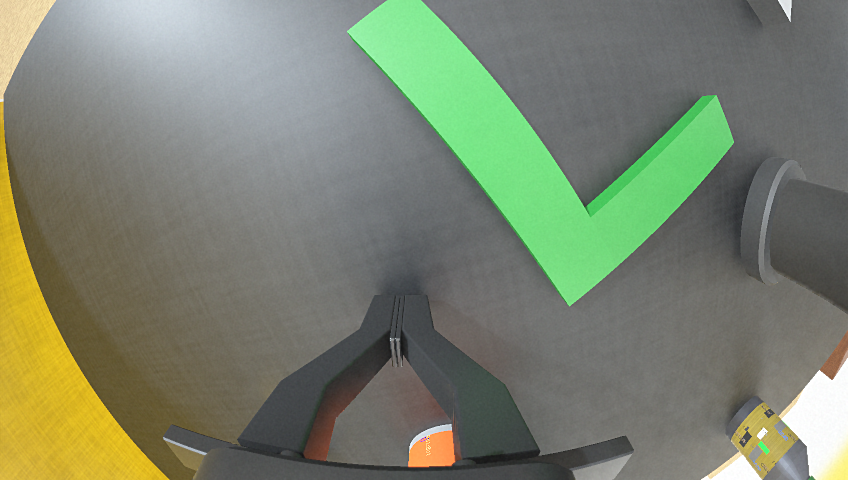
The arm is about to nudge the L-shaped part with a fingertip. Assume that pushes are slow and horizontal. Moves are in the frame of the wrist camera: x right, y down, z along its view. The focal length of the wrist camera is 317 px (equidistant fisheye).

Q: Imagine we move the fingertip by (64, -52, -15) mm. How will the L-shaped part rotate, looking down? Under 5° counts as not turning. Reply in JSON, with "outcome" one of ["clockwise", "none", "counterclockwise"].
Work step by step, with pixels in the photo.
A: The push goes from (401, 308) to (556, 183).
In the photo, it goes mostly right.
The center of mass is at (584, 159).
The push's line passes through the center of mass.
Pushing right, through the center of mass, slides it with almost no turn.
Answer: {"outcome": "none"}
